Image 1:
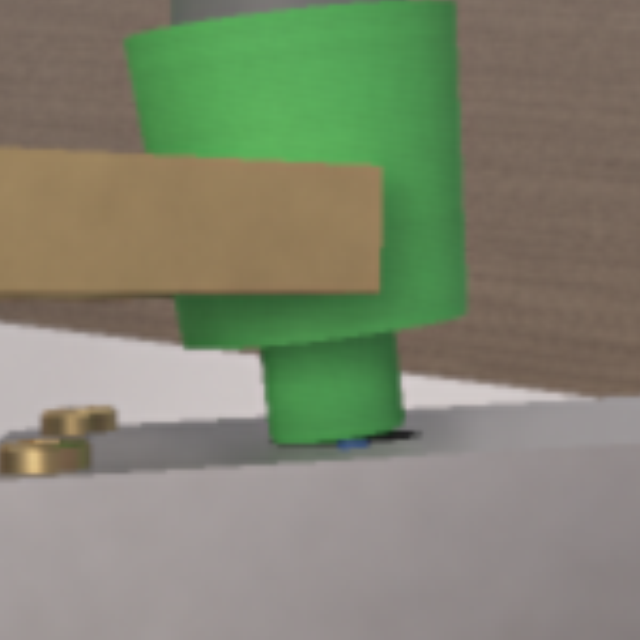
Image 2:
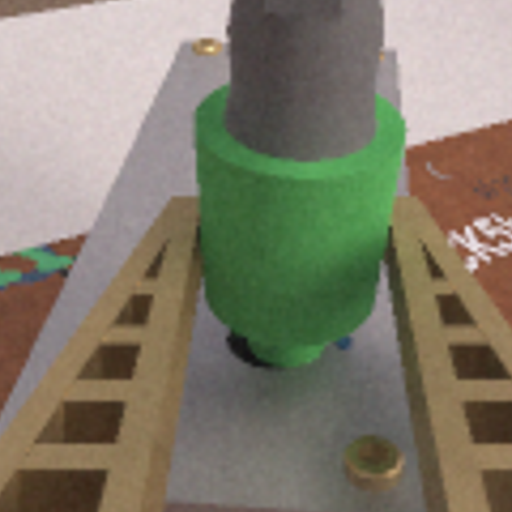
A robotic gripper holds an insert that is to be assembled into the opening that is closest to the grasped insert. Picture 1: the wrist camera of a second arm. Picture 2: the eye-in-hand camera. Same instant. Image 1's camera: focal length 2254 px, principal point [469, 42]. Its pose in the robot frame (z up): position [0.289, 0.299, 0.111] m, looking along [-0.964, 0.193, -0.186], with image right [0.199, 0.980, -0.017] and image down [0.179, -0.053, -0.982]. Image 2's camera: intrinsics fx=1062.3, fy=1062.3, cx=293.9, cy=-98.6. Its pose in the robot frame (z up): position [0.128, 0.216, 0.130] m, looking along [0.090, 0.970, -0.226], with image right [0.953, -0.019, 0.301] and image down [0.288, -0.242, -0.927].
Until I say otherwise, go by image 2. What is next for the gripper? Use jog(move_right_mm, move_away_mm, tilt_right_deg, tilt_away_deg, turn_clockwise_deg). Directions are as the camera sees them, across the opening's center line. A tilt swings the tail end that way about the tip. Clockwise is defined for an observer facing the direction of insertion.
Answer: jog(-1.6, 0.7, -2, 4, 0)
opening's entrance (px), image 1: [346, 438]
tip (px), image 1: [338, 432]
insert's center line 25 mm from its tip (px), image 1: [294, 51]
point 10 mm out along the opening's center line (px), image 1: [339, 285]
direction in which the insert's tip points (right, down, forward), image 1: [0.12, 0.99, -0.05]
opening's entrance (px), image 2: [272, 339]
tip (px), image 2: [286, 339]
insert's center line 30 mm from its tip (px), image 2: [301, 94]
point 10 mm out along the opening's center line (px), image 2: [274, 258]
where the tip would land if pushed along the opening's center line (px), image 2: [286, 343]
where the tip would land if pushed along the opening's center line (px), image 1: [338, 440]
